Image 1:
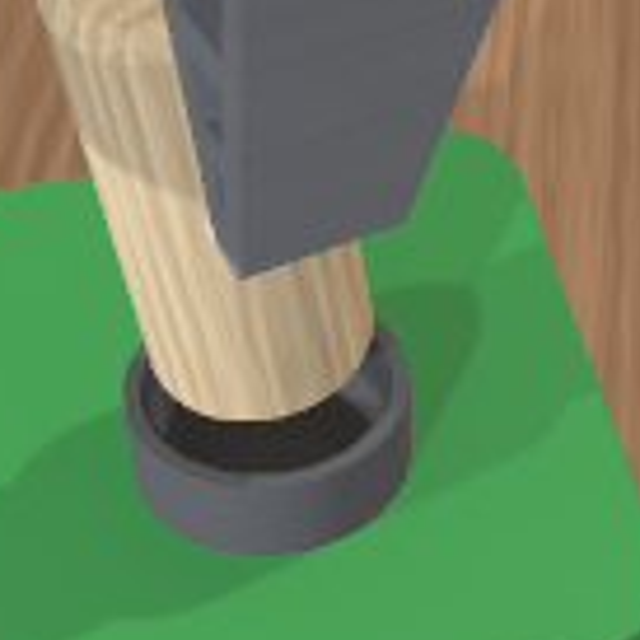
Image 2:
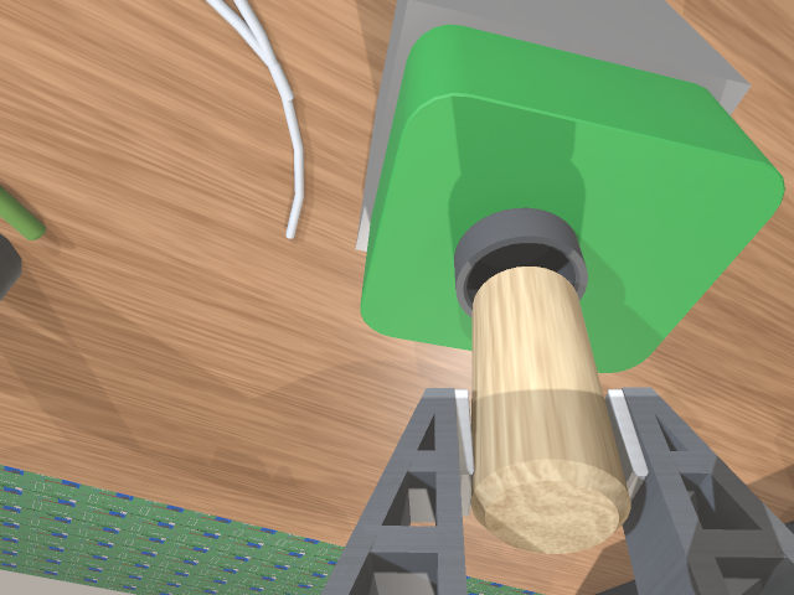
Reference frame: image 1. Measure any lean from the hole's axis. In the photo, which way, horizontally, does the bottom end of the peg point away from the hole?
Right
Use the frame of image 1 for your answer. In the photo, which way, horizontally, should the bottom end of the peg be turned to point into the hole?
Left
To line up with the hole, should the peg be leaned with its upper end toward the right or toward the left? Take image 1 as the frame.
Its upper end should be leaned toward the right.
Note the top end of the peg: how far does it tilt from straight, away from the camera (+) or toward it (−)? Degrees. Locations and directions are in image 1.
-7°
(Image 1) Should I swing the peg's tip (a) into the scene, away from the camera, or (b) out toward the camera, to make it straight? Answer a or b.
b
